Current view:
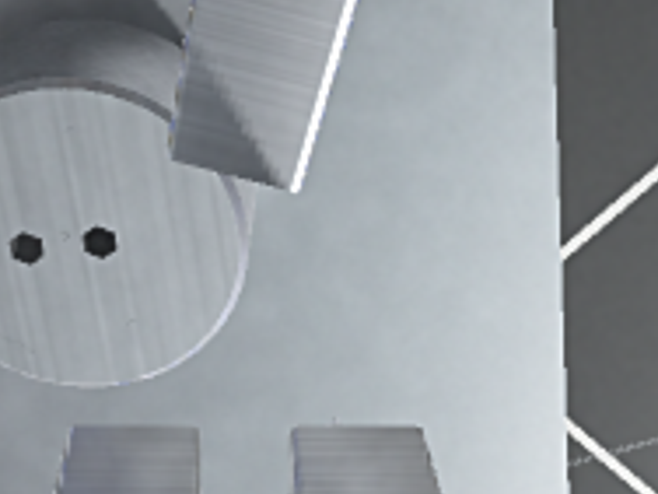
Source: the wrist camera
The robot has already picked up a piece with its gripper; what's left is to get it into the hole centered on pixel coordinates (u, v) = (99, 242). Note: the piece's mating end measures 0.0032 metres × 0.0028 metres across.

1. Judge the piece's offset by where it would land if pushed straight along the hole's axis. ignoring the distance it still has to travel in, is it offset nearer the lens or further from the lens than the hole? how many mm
further from the lens, 3.0 mm
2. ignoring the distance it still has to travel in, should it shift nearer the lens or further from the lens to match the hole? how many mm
nearer the lens, 3.0 mm
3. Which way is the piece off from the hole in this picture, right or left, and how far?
Right, 23.9 mm
